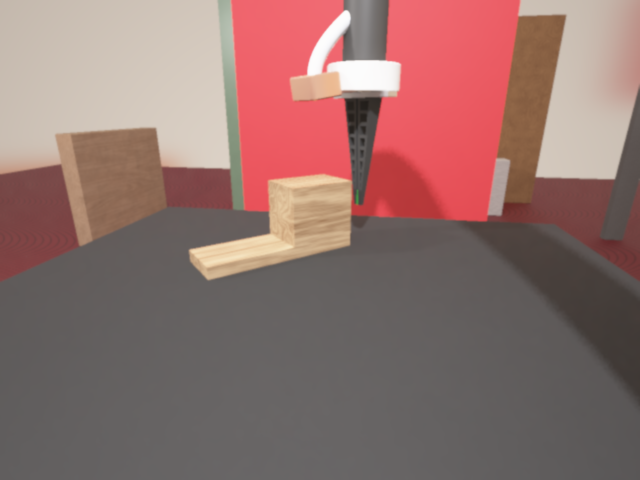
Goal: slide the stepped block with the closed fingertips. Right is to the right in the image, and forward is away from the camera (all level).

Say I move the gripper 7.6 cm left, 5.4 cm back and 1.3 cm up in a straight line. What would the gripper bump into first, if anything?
The stepped block
